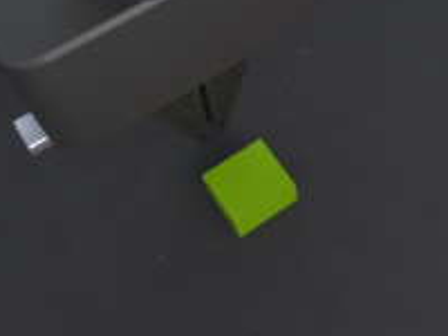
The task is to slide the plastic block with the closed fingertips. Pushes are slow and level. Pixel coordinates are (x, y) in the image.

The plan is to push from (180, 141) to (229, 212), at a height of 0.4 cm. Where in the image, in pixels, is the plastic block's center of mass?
(250, 187)

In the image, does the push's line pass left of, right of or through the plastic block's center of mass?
Left of it

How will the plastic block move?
It slides, and turns counterclockwise by about 30° (seen from above).
